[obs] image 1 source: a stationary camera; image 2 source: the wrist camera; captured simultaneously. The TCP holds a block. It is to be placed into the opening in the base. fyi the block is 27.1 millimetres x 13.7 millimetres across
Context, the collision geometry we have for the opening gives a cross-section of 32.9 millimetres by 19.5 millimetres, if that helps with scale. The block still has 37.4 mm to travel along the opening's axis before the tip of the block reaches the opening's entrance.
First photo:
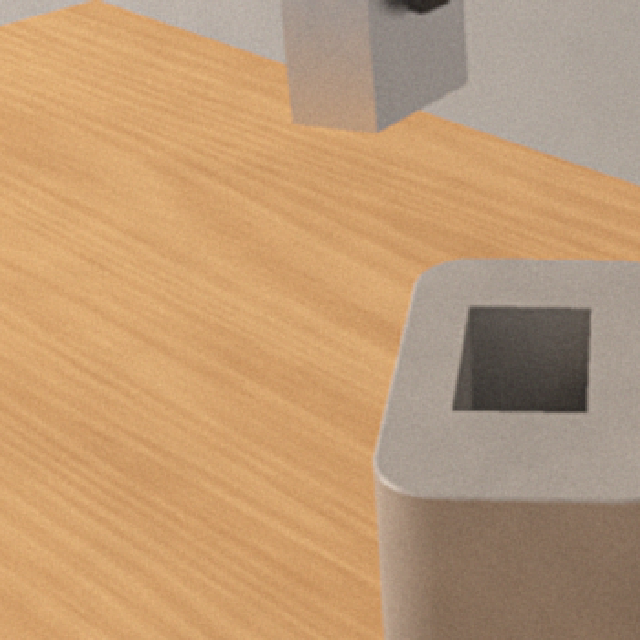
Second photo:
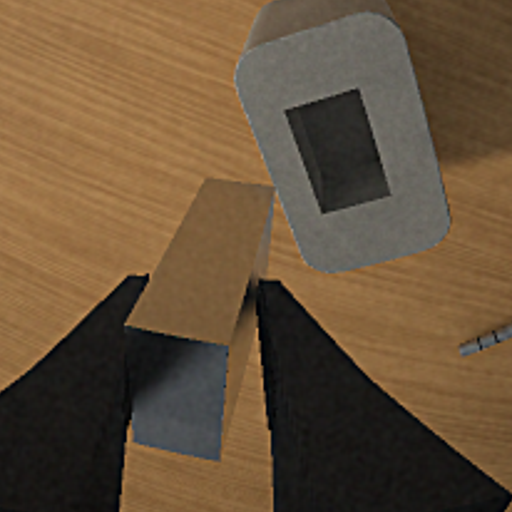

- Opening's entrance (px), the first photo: (525, 356)
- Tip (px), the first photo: (383, 103)
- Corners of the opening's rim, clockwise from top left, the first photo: (469, 305), (591, 308), (587, 413), (451, 410)
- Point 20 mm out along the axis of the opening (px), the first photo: (524, 236)
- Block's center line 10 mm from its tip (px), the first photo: (378, 33)
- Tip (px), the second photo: (236, 239)
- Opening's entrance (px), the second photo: (339, 155)
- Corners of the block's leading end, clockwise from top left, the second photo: (205, 177), (275, 186), (264, 295), (202, 285)
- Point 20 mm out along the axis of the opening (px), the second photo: (342, 196)
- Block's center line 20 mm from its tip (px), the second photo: (214, 300)
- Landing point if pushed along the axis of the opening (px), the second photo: (255, 153)
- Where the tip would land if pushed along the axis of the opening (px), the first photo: (395, 332)
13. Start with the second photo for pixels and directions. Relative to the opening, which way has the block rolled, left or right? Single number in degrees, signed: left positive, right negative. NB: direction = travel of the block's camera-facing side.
-23
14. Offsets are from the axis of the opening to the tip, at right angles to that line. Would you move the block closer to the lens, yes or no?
Yes
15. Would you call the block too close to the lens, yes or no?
No
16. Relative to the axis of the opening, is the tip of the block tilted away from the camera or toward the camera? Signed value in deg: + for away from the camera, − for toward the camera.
4
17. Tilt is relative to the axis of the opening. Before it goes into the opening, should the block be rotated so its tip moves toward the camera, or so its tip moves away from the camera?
It should be rotated so its tip moves toward the camera.
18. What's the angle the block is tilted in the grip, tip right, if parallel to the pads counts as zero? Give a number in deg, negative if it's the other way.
13
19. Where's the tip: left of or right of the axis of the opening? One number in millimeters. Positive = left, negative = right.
21.7
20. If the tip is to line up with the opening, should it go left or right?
Right
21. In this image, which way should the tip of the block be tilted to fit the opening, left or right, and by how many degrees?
Left, 3 degrees
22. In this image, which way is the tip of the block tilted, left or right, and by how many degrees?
Right, 3 degrees
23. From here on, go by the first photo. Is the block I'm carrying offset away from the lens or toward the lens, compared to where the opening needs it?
It's offset away from the lens.
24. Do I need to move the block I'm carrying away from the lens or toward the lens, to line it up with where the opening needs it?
I need to move it toward the lens.
